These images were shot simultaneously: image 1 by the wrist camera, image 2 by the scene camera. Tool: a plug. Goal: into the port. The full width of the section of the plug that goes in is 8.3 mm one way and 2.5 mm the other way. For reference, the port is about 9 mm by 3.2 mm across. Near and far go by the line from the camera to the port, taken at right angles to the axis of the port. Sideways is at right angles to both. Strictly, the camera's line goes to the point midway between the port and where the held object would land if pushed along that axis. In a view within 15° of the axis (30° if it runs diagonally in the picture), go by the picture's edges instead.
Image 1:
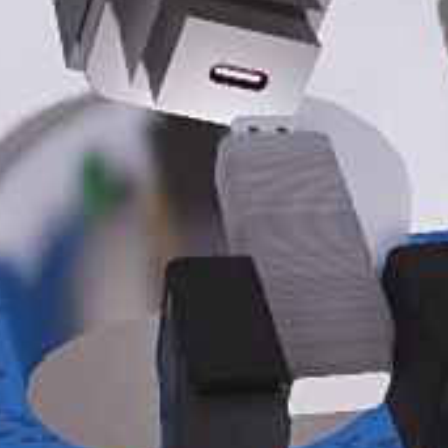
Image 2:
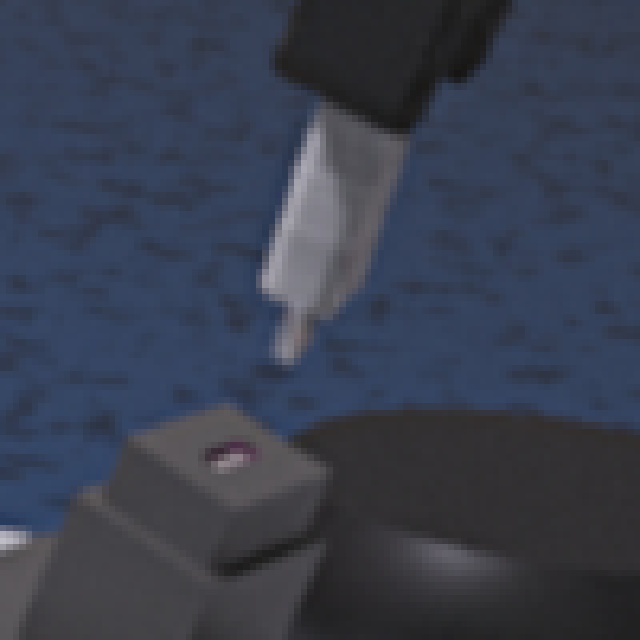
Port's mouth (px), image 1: (239, 77)
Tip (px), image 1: (261, 121)
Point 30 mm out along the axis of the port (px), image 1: (287, 204)
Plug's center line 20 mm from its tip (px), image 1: (292, 227)
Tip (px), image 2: (290, 349)
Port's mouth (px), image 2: (230, 454)
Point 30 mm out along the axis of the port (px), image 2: (336, 211)
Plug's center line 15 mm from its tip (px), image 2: (332, 220)
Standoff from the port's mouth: 14.0 mm
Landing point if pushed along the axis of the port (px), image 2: (242, 461)
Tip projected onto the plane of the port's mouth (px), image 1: (240, 68)
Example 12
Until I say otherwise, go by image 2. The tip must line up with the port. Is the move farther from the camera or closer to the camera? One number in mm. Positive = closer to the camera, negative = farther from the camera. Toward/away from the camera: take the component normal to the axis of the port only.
-0.3
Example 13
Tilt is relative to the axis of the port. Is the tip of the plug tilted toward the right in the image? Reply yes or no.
yes
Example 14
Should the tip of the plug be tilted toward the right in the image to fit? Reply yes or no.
no
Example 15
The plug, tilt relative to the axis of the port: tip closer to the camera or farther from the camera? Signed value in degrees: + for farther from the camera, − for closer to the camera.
-2
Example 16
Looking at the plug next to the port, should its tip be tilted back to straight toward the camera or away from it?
Its tip should be tilted back away from the camera.
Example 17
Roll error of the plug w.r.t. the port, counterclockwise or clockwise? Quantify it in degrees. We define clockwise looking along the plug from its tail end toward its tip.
14° counterclockwise
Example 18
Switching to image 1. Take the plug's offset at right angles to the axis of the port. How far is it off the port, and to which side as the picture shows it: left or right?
0.7 mm to the right
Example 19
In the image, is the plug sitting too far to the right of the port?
Yes
